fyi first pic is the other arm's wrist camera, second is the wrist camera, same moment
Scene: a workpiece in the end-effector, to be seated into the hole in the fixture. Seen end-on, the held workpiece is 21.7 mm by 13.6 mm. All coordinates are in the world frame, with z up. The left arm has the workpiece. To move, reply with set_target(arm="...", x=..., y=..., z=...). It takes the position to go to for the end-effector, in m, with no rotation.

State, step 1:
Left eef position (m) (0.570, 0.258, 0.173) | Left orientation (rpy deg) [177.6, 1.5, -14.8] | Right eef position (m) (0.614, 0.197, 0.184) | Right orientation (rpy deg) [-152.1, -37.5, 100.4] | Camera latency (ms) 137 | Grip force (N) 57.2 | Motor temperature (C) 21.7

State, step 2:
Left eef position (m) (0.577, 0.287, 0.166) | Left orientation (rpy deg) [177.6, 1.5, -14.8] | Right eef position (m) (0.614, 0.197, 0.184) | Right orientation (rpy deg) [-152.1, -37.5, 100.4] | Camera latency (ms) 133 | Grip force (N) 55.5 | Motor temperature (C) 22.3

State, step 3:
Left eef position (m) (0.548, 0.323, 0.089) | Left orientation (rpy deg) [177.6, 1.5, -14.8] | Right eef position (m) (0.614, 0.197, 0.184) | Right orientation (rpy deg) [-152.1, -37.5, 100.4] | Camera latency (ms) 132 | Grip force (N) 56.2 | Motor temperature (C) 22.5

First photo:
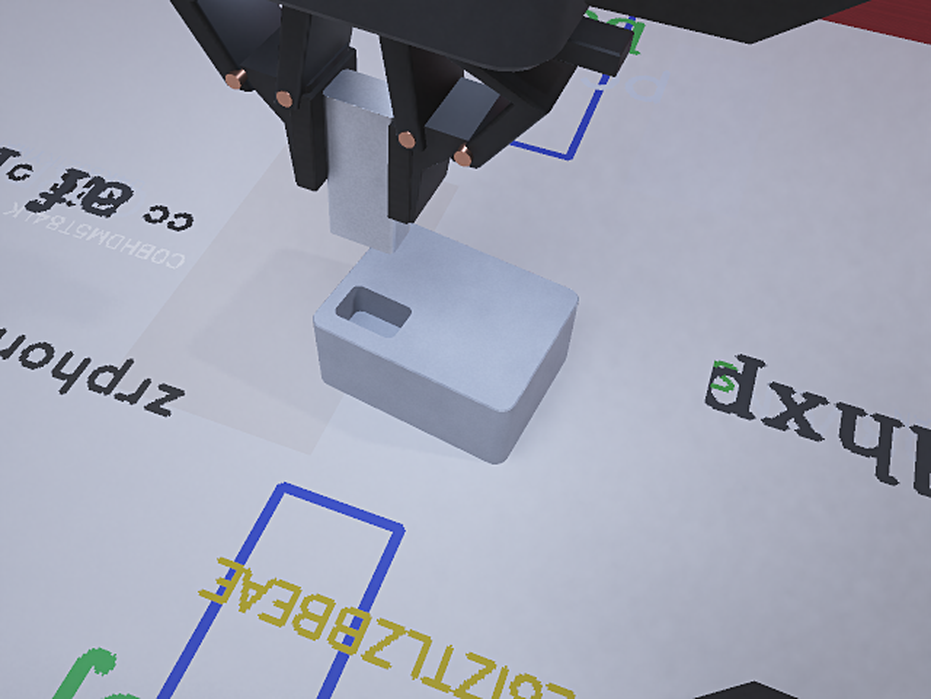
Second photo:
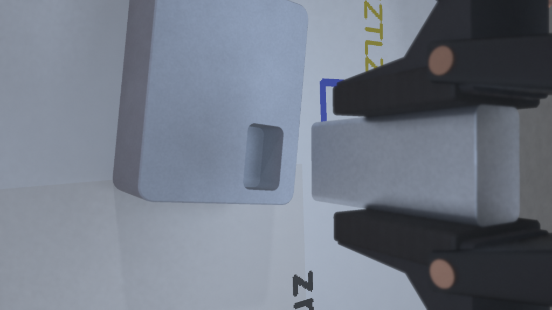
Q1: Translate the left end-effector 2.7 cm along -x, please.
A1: set_target(arm="left", x=0.521, y=0.323, z=0.089)
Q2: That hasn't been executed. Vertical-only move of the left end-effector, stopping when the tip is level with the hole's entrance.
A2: set_target(arm="left", x=0.548, y=0.323, z=0.052)
